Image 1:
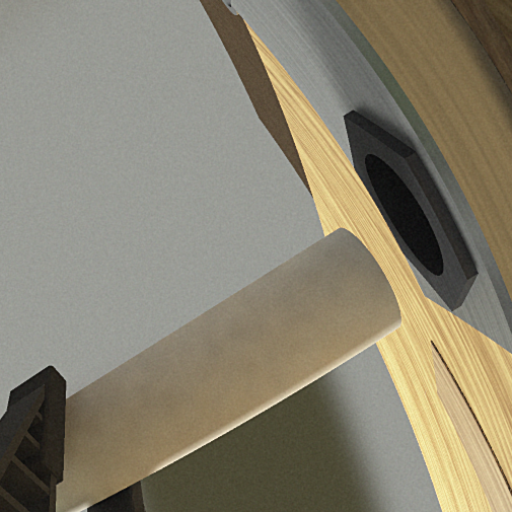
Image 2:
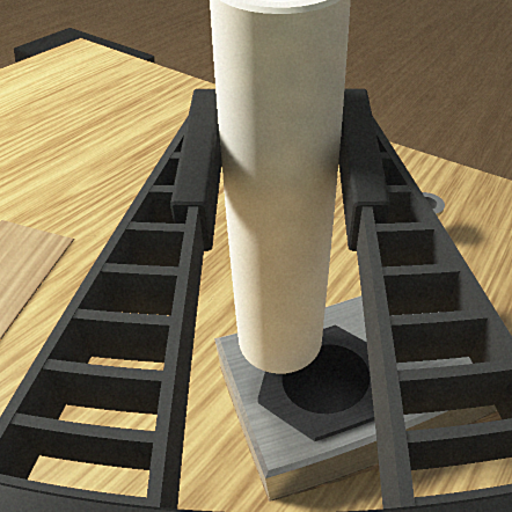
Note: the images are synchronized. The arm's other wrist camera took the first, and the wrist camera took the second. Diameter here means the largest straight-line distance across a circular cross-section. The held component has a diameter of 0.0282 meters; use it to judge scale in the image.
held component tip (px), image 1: [368, 278]
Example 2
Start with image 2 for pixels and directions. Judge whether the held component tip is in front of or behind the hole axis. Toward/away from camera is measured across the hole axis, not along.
behind
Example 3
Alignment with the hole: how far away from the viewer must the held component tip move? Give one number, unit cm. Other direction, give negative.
-0.94
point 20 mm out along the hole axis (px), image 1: [331, 260]
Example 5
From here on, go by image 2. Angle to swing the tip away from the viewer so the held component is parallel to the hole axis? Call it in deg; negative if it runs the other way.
-7.2
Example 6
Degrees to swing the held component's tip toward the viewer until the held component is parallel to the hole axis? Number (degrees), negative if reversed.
7.2
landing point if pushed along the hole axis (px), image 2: [282, 359]
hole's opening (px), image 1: [404, 214]
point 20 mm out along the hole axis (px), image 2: [325, 343]
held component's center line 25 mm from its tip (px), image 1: [286, 329]
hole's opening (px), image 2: [326, 377]
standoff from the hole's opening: 1.27 cm
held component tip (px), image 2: [280, 337]
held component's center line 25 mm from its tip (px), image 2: [280, 296]
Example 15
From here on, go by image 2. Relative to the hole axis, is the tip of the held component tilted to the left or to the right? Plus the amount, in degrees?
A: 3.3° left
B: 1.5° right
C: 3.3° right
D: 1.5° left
A
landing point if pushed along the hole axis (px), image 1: [409, 252]
